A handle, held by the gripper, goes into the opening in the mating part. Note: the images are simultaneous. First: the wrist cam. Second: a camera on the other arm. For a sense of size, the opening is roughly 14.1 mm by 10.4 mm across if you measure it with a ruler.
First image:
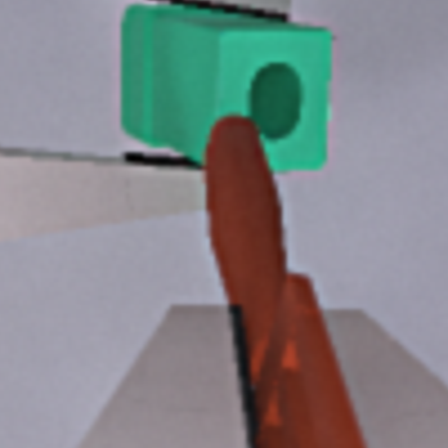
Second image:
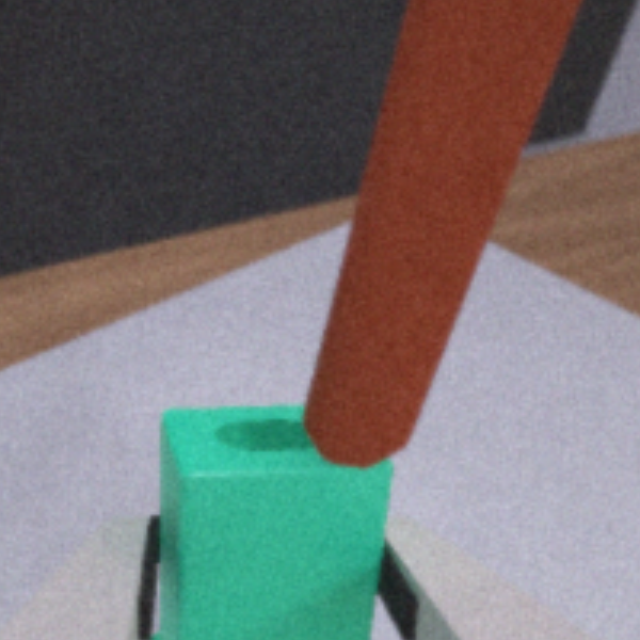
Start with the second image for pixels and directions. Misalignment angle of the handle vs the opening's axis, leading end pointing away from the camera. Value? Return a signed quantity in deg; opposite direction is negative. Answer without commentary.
19
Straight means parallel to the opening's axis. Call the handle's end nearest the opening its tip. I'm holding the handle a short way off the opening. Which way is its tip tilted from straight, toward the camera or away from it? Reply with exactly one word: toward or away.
away
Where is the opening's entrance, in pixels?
x=270, y=434
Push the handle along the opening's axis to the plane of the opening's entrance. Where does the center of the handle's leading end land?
x=346, y=460
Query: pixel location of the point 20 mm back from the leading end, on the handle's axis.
x=394, y=307
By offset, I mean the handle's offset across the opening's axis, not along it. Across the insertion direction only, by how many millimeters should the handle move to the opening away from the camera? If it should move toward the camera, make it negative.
+6 mm
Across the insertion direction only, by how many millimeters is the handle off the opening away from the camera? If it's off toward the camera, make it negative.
-6 mm
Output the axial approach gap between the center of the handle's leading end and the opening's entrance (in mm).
1
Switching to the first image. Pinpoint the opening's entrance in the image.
x=275, y=101
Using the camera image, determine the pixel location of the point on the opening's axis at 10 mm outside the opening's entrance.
x=299, y=109
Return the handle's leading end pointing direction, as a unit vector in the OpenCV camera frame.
[0.00, -0.30, 0.95]
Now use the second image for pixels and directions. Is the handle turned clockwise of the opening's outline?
Yes.
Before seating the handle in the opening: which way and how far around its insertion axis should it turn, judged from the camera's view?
counterclockwise 13°
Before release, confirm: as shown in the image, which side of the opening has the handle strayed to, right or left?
Right
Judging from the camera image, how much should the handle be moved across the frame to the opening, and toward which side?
10 mm toward the left
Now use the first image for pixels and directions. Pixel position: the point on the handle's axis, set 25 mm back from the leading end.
x=236, y=177
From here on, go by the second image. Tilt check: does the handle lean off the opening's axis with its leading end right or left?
left
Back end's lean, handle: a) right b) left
a
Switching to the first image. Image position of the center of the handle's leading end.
x=230, y=144
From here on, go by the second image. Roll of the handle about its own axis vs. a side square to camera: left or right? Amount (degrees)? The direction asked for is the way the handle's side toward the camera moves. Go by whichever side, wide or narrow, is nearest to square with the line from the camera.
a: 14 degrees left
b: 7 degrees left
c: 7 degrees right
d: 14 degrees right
d
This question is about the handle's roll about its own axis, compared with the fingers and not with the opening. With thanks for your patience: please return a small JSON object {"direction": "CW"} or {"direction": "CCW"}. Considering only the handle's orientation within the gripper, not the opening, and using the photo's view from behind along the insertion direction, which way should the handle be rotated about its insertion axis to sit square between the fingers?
{"direction": "CCW"}
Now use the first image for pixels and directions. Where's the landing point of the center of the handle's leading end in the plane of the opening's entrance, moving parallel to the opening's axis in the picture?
x=228, y=143
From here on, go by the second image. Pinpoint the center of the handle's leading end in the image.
x=347, y=451
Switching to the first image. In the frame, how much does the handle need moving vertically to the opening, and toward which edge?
10 mm, toward the top edge
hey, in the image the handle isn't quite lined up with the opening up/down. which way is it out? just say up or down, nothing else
down
